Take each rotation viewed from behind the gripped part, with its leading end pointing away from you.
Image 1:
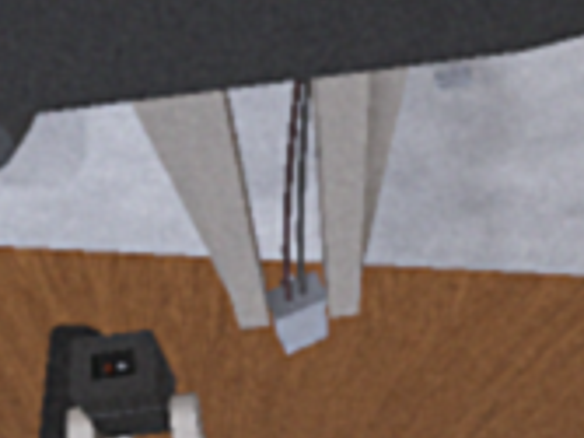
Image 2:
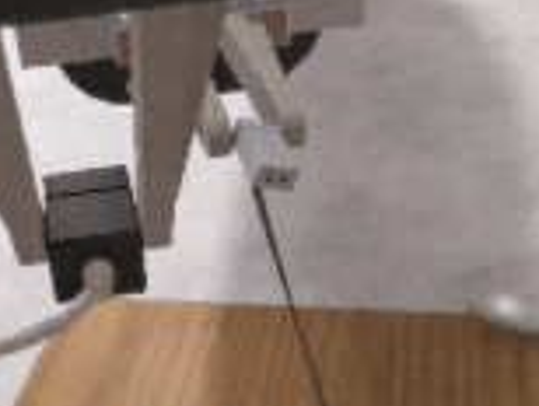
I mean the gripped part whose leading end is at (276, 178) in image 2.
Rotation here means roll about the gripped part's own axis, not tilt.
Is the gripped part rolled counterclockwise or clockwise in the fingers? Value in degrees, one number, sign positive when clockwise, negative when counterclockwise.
-18
